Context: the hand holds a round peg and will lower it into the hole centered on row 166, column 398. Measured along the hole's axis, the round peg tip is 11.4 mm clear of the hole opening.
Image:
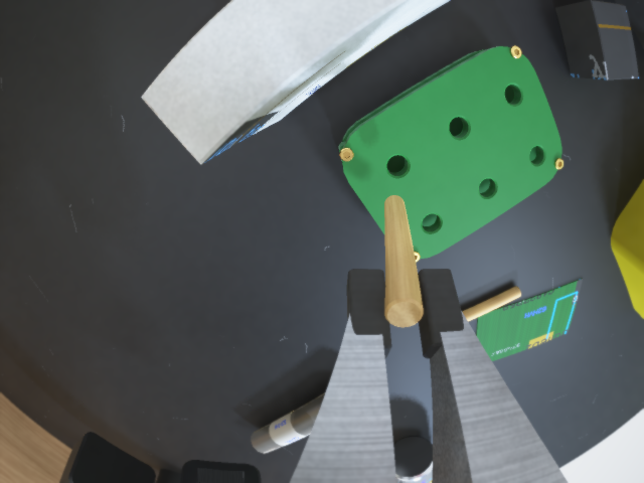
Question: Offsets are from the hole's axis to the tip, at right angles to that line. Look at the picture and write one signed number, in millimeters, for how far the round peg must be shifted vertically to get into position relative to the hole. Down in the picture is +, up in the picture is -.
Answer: -11.0 mm

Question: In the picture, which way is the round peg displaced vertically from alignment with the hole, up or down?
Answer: Down

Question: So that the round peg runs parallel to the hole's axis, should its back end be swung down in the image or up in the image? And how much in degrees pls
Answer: 0 deg

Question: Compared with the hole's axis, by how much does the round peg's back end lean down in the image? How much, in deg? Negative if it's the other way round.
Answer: 0

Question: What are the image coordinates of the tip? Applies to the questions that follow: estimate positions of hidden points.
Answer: [394, 204]

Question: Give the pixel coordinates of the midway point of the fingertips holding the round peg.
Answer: [398, 278]

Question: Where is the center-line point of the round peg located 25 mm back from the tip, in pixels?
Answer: [397, 236]

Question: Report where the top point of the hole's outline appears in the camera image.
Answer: [398, 155]

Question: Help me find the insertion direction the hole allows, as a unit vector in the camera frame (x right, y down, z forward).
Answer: [0.04, -0.46, 0.89]

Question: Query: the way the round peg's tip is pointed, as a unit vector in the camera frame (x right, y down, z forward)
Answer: [0.19, -0.45, 0.87]

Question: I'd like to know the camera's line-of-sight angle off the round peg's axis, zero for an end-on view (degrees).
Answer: 20

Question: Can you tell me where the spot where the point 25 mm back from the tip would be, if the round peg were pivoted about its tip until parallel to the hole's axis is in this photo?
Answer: [411, 236]

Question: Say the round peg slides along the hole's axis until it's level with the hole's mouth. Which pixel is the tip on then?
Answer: [388, 193]
